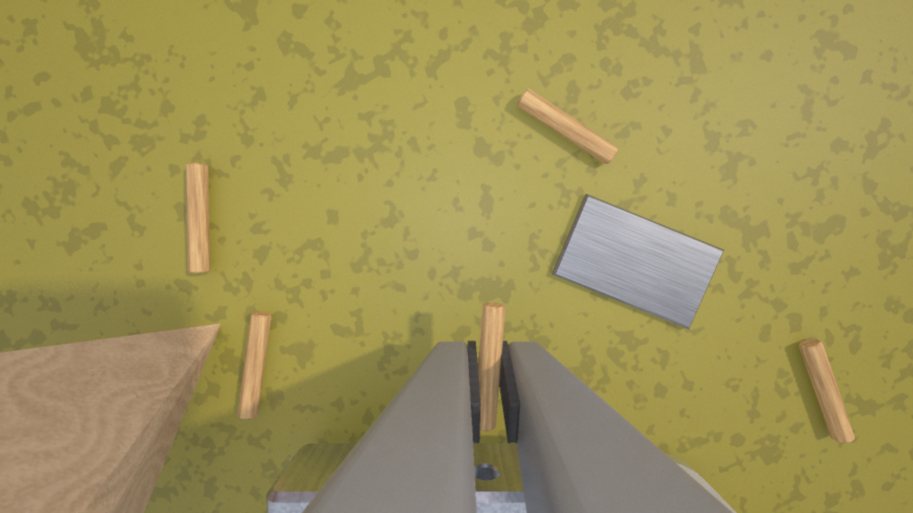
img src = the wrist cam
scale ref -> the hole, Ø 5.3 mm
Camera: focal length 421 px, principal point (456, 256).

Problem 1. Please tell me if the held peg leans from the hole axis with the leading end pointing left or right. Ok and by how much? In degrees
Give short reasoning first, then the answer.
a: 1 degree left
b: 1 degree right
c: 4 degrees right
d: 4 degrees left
Leading end at (484, 426)
20 mm back along its center line: (491, 341)
If it were straight, that would be at (484, 339)
The difference has a component of 6.3 px right
At about 4.51 px/mm, that's 6.3 / 4.51 = 1.4 mm
Its back end leans asin(1.4 / 20) = 4° that way, so its leading end points left
So: d
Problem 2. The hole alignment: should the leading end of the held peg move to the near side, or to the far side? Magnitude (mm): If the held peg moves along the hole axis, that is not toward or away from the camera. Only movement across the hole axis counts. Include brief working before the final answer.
Leading end at (484, 426), hole at (485, 471)
Gap along the axis ≈ 8.7 mm
Pushed straight in, it lands at (484, 463)
Its miss has a component of 8.6 px to the far side
Scale that way ≈ 2.5 px/mm
Offset = 8.6 / 2.5 = 3.4 mm
So: 3.4 mm to the near side
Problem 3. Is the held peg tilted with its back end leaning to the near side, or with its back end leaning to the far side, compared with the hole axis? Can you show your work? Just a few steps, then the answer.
If it were straight, the held peg would be seen about 64° from end-on
It's seen about 61° from end-on
Its back end leans 64 - 61 = 3° to the near side, so its leading end points to the far side
So: Near side
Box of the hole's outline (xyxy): [473, 465, 497, 478]
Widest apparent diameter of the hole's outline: 24 px
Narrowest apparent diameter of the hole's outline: 14 px
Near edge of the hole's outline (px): (485, 478)
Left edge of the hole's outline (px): (473, 471)
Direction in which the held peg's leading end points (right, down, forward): [-0.06, 0.99, 0.14]
